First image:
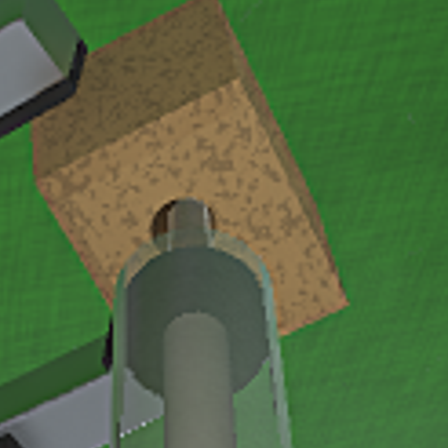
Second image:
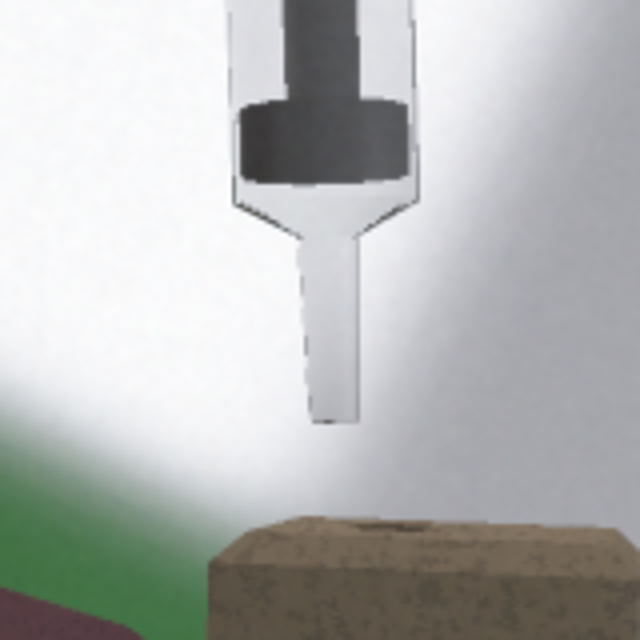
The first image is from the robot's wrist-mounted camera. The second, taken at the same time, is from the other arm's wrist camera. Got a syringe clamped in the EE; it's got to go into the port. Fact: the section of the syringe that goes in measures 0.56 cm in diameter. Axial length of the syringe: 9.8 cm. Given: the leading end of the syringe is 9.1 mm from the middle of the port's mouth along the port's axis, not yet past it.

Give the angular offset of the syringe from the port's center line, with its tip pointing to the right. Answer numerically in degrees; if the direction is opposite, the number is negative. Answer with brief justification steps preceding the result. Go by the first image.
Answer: Tip at (189, 215)
30 mm back along its center line: (195, 352)
If it were straight, that would be at (218, 357)
The difference has a component of 20.8 px to the left
At about 9.94 px/mm, that's 20.8 / 9.94 = 2.1 mm
Its tail end leans asin(2.1 / 30) = 4° that way, so its tip points to the right
=> +4
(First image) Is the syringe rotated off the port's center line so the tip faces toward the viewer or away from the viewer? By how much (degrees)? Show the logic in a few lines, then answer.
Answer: If it were straight, the syringe would be seen about 28° from end-on
It's seen about 27° from end-on
Its tail end leans 28 - 27 = 1° toward the viewer, so its tip points away from the viewer
=> Away, 1 degree
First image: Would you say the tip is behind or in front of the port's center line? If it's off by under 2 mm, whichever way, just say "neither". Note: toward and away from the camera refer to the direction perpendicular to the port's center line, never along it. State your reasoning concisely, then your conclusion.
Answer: The first image: tip at (189, 215), port at (183, 228)
The second image: tip at (334, 421), port at (394, 527)
Let g be the gap along the axis, d the offset away from the first image's camera, and s the offset to the right in the first image
s ≈ 1.0 mm
In the first image it looks -1.4 mm out along the axis: 0.48 g + 0.88 d = -1.4
In the second image it looks 9.3 mm out along the axis: 1.0 g - 0.03 d + 0.06 s = 9.3
Solving: g = 9.0 mm, d = -6.5 mm
=> In front
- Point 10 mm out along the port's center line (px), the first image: (191, 270)
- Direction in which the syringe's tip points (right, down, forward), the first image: [0.00, -0.64, 0.77]
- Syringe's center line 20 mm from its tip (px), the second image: (326, 198)
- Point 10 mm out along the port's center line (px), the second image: (397, 413)
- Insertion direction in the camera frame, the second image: [-0.03, 1.00, -0.01]
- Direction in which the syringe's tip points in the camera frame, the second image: [0.03, 1.00, 0.04]
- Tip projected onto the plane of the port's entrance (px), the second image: (331, 523)
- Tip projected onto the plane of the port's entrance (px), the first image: (181, 178)
